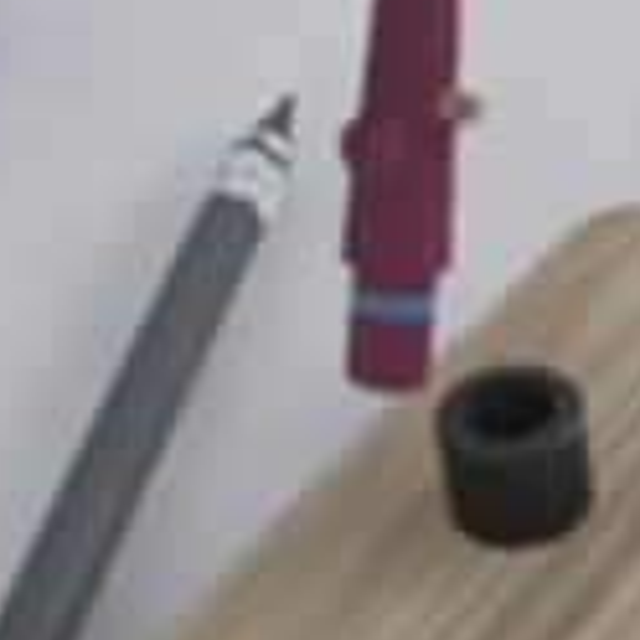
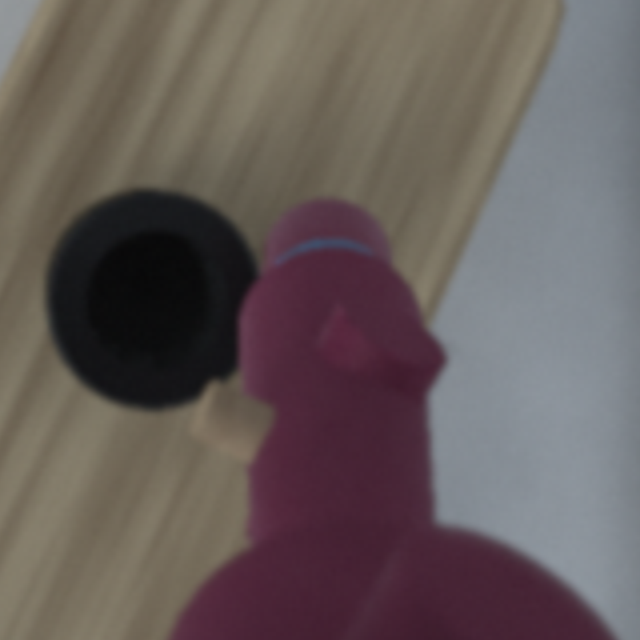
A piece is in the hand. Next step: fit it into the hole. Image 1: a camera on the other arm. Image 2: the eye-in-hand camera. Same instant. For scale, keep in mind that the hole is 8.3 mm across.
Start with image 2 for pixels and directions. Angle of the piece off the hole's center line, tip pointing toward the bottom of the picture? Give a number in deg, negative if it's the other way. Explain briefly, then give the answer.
Tip at (327, 256)
30 mm back along its center line: (344, 542)
If it were straight, that would be at (461, 292)
The difference has a component of 255.4 px toward the bottom of the picture
At about 26.11 px/mm, that's 255.4 / 26.11 = 9.8 mm
Its tail end leans asin(9.8 / 30) = 19° that way, so its tip points toward the top of the picture
=> -19

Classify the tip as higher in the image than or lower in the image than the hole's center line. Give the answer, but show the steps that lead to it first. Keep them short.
Tip at (327, 256), hole at (156, 300)
Gap along the axis ≈ 5.6 mm
Pushed straight in, it lands at (310, 252)
Its miss has a component of 47.1 px toward the top of the picture
Scale that way ≈ 16.99 px/mm
Offset = 47.1 / 16.99 = 2.8 mm
=> higher

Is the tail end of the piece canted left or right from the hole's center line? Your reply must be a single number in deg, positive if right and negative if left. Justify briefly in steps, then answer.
Tip at (327, 256)
30 mm back along its center line: (344, 542)
If it were straight, that would be at (461, 292)
The difference has a component of 108.2 px left
At about 25.02 px/mm, that's 108.2 / 25.02 = 4.3 mm
Its tail end leans asin(4.3 / 30) = 8° that way, so its tip points right
=> -8
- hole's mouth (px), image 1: (508, 409)
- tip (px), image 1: (386, 377)
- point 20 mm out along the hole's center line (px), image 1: (482, 218)
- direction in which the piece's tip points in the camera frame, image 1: [-0.09, 0.91, 0.39]
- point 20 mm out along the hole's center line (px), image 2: (187, 331)
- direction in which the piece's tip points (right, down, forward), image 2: [0.01, -0.22, 0.97]
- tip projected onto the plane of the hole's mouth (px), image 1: (395, 428)
